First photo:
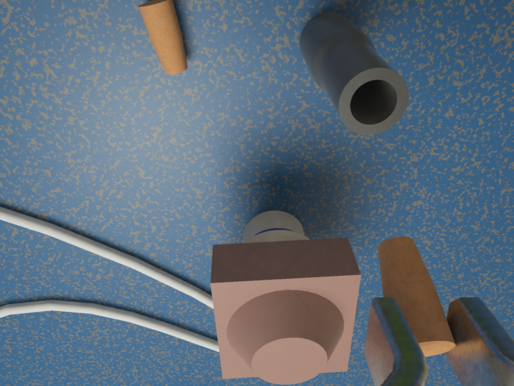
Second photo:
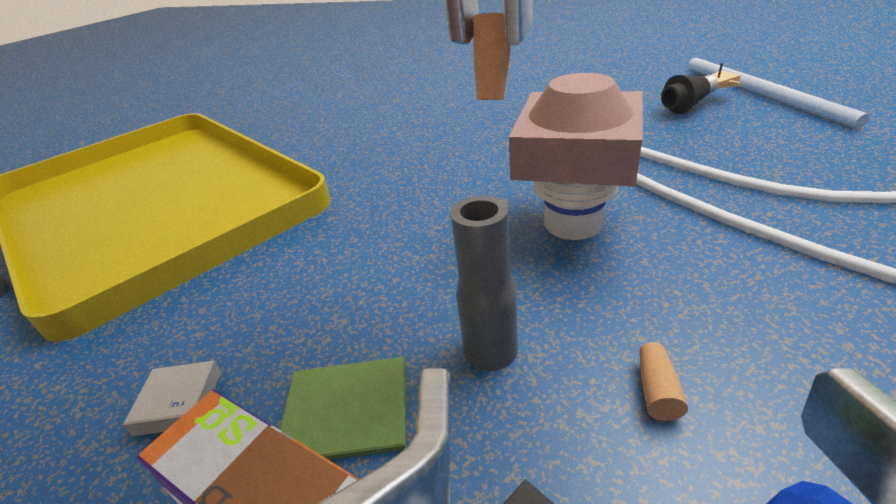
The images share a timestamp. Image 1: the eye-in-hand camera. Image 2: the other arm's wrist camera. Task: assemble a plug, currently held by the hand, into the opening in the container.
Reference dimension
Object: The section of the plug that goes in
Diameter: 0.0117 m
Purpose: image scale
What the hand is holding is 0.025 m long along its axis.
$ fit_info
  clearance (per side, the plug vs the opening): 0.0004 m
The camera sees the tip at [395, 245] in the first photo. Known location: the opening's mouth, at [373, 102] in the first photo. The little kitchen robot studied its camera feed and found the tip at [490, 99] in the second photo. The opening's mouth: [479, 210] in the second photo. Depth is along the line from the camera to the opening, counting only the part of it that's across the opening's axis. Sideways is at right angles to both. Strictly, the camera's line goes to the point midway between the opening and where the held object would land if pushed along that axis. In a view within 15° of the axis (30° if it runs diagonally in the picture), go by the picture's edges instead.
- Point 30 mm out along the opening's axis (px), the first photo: [414, 156]
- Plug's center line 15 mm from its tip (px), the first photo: [412, 303]
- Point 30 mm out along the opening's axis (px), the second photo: [471, 120]
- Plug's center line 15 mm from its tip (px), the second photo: [491, 51]
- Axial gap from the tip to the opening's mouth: 0.0264 m
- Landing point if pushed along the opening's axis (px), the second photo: [494, 171]
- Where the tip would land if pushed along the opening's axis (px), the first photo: [367, 188]

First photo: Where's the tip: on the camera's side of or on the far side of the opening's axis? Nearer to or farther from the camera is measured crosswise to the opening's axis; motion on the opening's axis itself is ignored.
Far side

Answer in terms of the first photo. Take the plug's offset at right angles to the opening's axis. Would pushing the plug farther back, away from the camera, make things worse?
Yes

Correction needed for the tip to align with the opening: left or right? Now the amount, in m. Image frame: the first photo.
0.0132 m right

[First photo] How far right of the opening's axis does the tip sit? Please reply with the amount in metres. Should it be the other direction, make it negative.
-0.0132

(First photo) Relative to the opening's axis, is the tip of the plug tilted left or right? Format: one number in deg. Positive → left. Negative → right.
-11

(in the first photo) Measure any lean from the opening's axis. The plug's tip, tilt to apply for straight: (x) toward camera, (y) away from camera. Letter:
y

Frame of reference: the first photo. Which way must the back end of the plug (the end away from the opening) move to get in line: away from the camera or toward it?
Toward it

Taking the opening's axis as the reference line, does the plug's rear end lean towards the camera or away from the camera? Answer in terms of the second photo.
Away

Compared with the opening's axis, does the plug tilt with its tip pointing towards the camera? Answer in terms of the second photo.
Yes

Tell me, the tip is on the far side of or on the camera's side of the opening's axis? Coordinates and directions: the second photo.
Far side

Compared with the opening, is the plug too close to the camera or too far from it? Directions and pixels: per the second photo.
Too far
